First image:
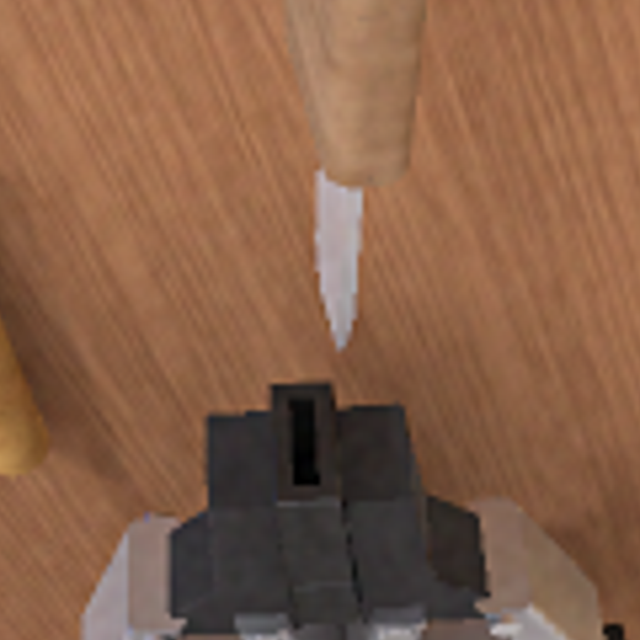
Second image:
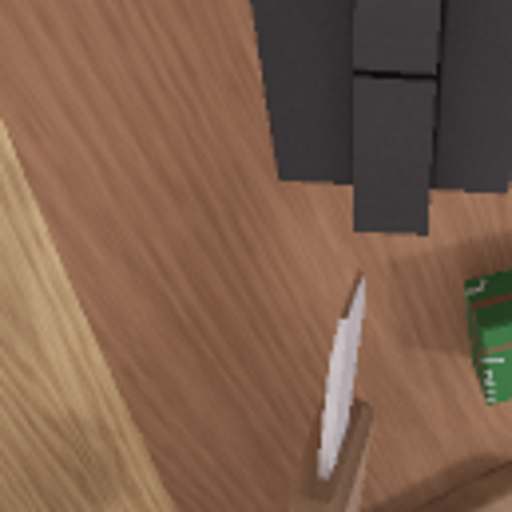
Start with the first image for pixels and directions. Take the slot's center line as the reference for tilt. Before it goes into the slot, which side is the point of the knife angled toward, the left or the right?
It's angled toward the left.

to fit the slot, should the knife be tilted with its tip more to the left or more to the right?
right

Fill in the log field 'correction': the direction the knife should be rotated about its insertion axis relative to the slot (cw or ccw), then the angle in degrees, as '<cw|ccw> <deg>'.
cw 10

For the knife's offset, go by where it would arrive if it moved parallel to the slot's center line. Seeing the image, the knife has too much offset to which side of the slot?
The right

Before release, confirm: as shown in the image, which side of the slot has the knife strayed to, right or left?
Right

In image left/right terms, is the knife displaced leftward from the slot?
No

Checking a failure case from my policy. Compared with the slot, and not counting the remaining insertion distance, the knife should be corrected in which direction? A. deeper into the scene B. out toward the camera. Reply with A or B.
B

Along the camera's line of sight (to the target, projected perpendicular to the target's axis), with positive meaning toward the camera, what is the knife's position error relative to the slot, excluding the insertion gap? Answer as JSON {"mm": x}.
{"mm": -2}

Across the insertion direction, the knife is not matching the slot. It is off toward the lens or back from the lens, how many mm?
Back from the lens, 2 mm.
